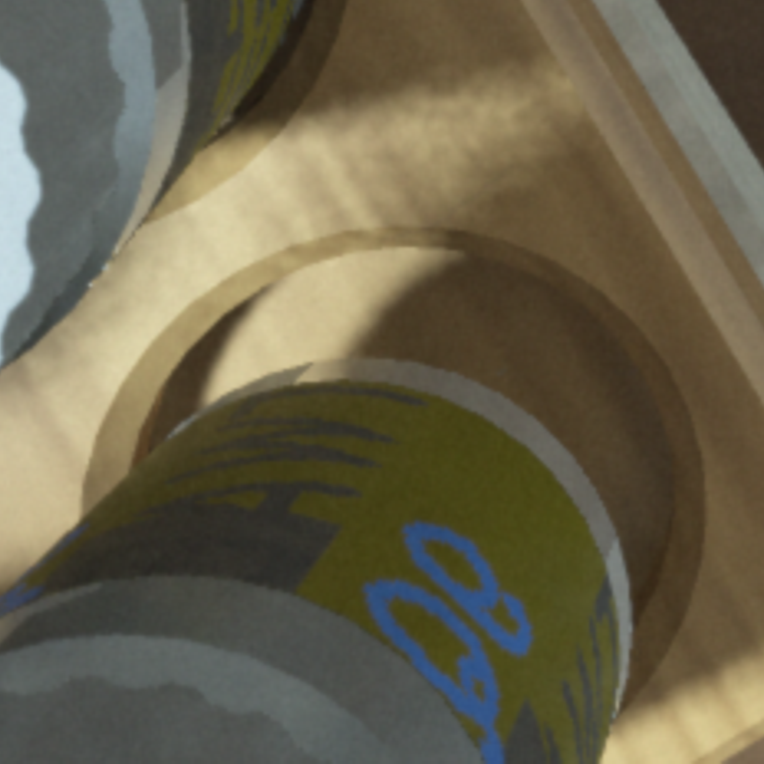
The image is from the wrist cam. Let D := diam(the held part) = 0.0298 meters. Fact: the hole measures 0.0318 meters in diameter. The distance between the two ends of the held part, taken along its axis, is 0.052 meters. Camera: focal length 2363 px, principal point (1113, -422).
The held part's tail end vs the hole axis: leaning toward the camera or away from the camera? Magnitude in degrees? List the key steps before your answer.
If it were straight, the held part would be seen about 28° from end-on
It's seen about 25° from end-on
Its tail end leans 28 - 25 = 3° toward the camera, so its leading end points away from the camera
Answer: Toward, 3°
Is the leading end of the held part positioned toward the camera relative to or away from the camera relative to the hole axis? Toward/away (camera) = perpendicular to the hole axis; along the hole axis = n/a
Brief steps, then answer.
Leading end at (366, 616), hole at (398, 523)
Gap along the axis ≈ 7.7 mm
Pushed straight in, it lands at (389, 550)
Its miss has a component of 28.3 px away from the camera
Scale that way ≈ 16.85 px/mm
Offset = 28.3 / 16.85 = 1.7 mm
Answer: Away
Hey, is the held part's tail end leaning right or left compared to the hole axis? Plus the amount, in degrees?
Left, 7°
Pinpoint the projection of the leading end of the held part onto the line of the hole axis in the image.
(375, 588)
